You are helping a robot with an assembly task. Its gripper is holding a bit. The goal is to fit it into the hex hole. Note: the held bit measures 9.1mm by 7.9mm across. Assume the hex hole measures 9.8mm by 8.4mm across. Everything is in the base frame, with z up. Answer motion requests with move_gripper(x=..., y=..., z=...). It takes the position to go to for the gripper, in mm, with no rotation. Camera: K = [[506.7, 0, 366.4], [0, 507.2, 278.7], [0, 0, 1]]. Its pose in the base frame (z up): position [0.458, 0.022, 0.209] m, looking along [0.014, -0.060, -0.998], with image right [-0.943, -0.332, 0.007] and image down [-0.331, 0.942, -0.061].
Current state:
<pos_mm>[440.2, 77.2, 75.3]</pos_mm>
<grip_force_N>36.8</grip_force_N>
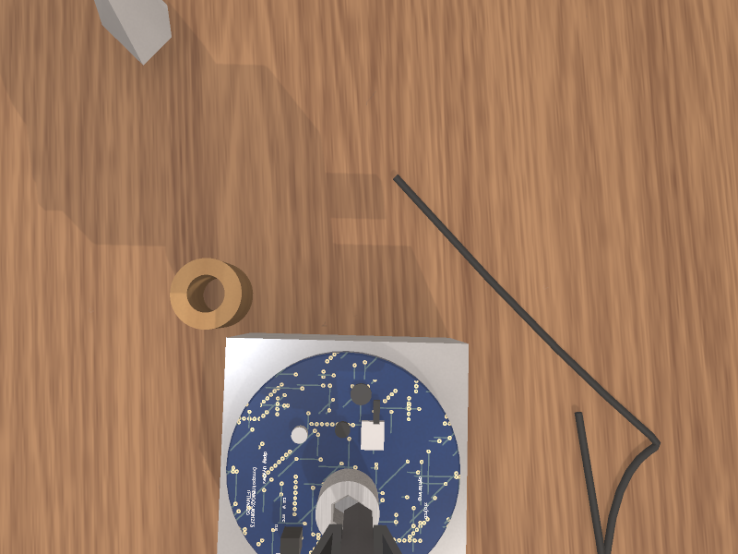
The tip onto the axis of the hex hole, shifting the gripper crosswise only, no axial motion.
move_gripper(x=442.9, y=79.0, z=75.3)
